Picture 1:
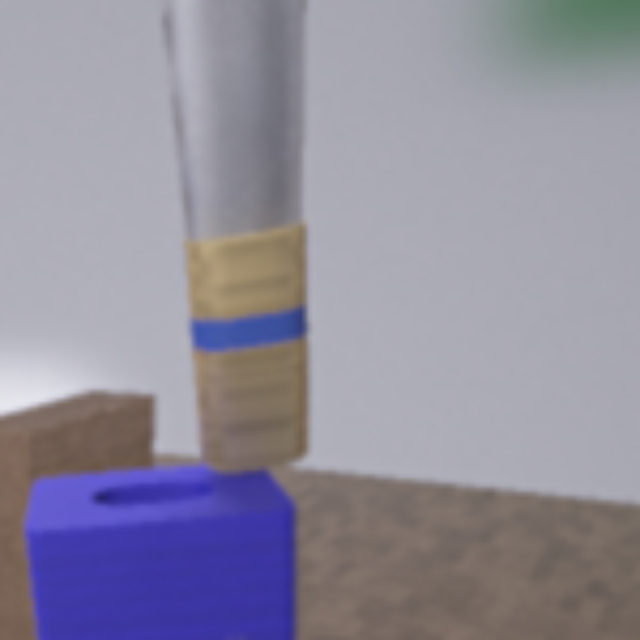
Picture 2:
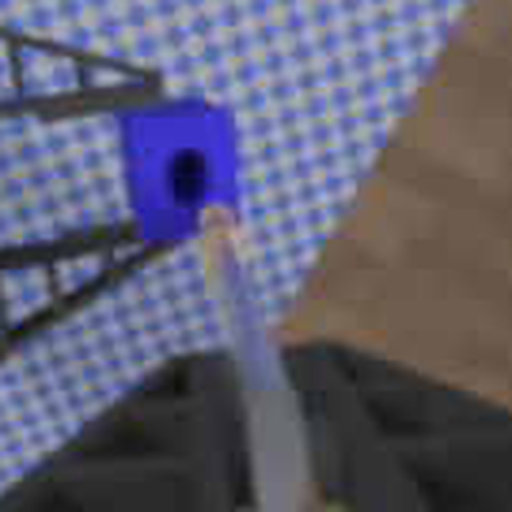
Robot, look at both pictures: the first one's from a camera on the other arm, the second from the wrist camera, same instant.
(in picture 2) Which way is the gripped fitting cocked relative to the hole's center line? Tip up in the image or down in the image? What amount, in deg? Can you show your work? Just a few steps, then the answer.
Tip at [216, 229]
50 mm back along its center line: [239, 313]
If it were straight, that would be at [294, 322]
The difference has a component of 10.2 px up in the image
At about 6.68 px/mm, that's 10.2 / 6.68 = 1.5 mm
Its rear end leans asin(1.5 / 50) = 2° that way, so its tip points down in the image
Answer: 2 deg down

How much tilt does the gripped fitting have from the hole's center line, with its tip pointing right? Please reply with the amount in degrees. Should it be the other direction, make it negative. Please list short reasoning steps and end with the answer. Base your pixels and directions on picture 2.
Tip at [216, 229]
50 mm back along its center line: [239, 313]
If it were straight, that would be at [294, 322]
The difference has a component of 54.9 px left
At about 6.95 px/mm, that's 54.9 / 6.95 = 7.9 mm
Its rear end leans asin(7.9 / 50) = 9° that way, so its tip points right
Answer: 9

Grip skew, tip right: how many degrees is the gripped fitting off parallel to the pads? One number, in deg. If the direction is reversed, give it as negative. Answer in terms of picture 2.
0

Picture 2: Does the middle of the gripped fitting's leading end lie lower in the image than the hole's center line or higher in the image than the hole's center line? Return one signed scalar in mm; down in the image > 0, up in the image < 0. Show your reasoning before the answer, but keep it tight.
Tip at [216, 229], hole at [188, 178]
Gap along the axis ≈ 1.6 mm
Pushed straight in, it lands at [215, 227]
Its miss has a component of 49.9 px down in the image
Scale that way ≈ 5.02 px/mm
Offset = 49.9 / 5.02 = 9.9 mm
Answer: 9.9

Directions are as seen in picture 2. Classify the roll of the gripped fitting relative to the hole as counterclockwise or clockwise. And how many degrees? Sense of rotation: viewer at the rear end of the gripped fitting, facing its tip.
0 deg

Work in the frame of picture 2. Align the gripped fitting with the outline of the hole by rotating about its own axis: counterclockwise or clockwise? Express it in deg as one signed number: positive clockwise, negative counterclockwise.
0
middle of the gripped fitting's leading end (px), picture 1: [254, 457]
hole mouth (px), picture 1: [152, 492]
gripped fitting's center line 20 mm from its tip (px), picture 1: [245, 246]
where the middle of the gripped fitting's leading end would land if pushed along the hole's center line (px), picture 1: [255, 472]

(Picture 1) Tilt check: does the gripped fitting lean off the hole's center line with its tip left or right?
right
